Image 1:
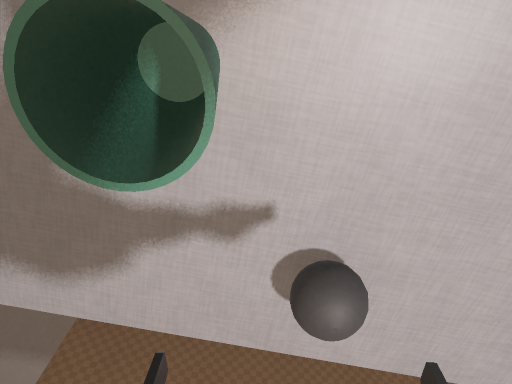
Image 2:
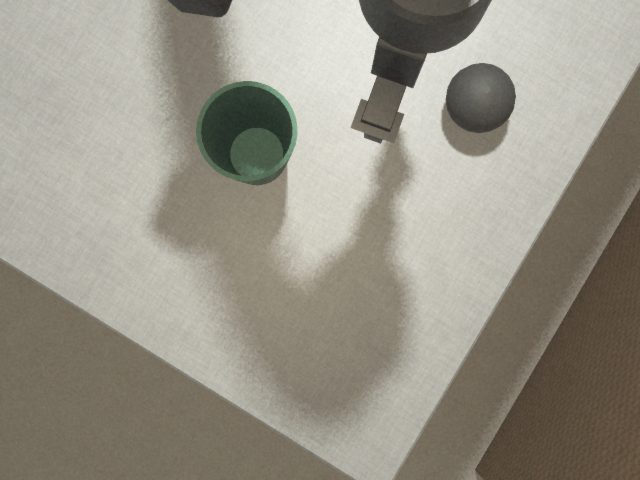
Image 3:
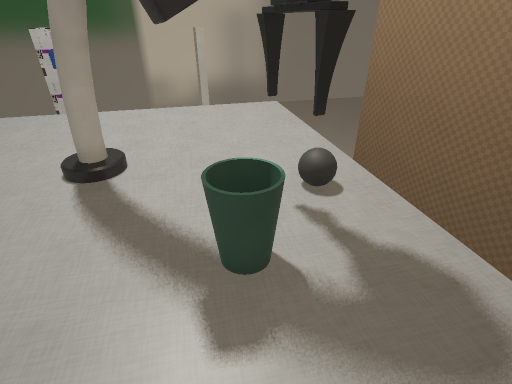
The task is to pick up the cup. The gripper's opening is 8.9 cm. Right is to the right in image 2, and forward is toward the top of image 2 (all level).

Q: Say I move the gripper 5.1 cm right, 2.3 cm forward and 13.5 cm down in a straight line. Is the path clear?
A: No.
